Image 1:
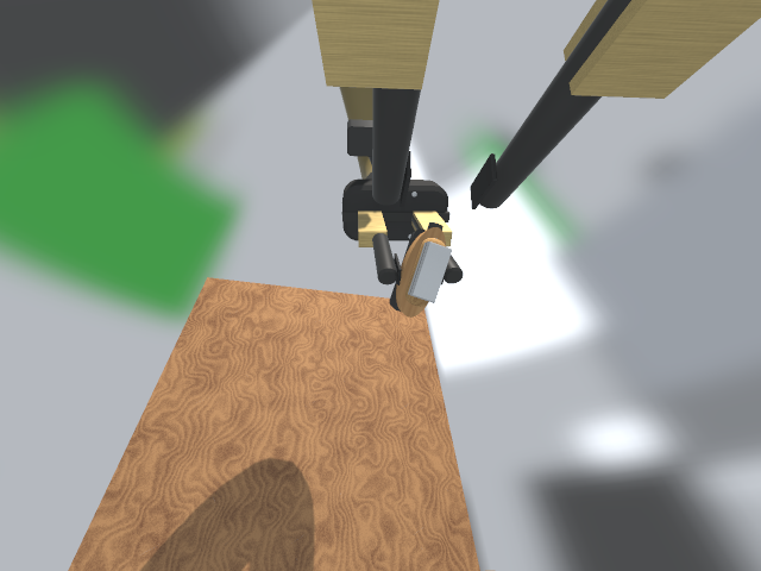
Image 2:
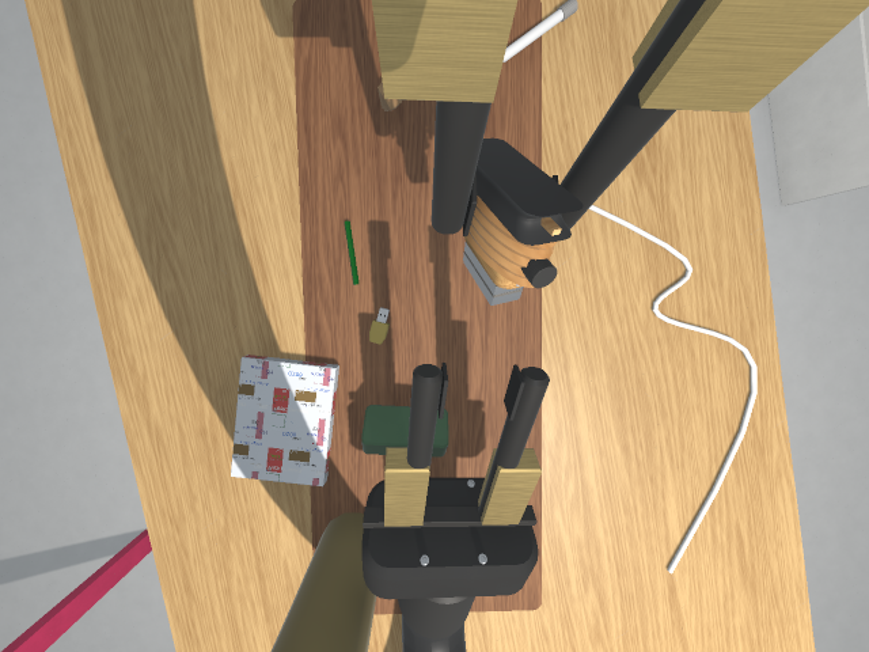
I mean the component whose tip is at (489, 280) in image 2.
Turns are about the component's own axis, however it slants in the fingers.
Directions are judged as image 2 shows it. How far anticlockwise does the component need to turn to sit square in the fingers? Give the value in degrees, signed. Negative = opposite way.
-19.3

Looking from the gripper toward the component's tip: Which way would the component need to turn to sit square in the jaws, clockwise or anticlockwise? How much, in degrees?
Clockwise, 19.3 degrees

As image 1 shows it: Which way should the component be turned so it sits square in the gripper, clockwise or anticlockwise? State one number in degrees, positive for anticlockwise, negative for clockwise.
19.3

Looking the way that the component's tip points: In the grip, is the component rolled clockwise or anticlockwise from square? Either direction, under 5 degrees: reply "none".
Anticlockwise
